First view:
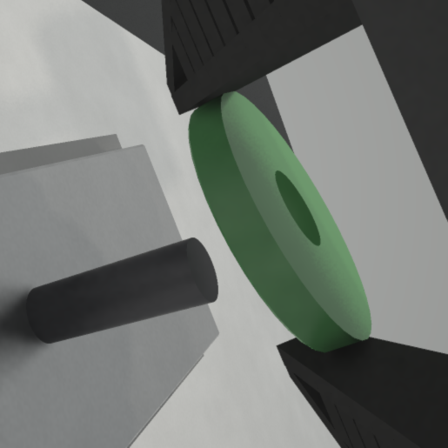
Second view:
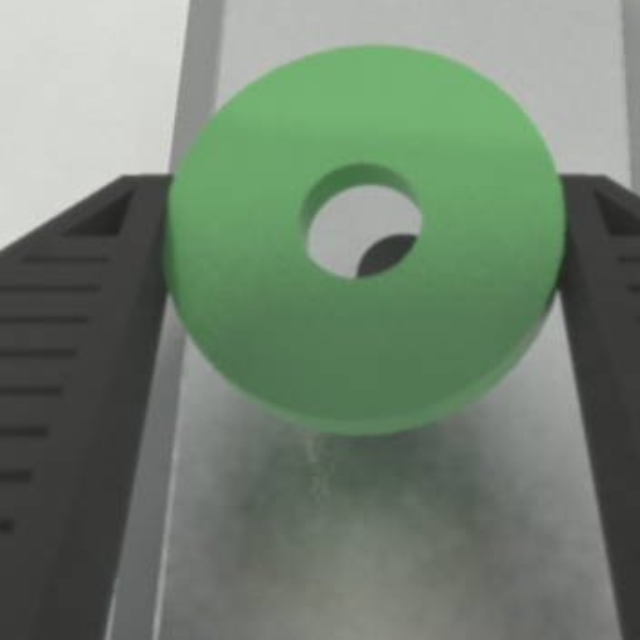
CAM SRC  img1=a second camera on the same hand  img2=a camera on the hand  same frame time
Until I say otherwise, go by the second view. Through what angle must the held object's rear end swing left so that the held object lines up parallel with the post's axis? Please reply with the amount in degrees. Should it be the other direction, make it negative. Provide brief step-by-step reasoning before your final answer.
Leading end at (367, 240)
10 mm back along its center line: (349, 189)
If it were straight, that would be at (367, 189)
The difference has a component of 17.6 px left
At about 13.33 px/mm, that's 17.6 / 13.33 = 1.3 mm
Its rear end leans asin(1.3 / 10) = 7° that way, so its leading end points right
So: -7
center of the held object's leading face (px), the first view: (263, 223)
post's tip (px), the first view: (202, 269)
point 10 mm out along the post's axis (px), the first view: (281, 246)
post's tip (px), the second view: (404, 279)
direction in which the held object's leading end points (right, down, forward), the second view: [0.13, 0.48, 0.87]
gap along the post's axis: 9.2 mm
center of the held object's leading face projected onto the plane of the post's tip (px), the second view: (366, 279)
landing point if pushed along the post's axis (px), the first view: (192, 245)
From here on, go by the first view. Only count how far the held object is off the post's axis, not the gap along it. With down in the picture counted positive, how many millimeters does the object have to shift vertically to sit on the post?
3.2 mm
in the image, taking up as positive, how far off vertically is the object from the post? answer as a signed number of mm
+3.2 mm
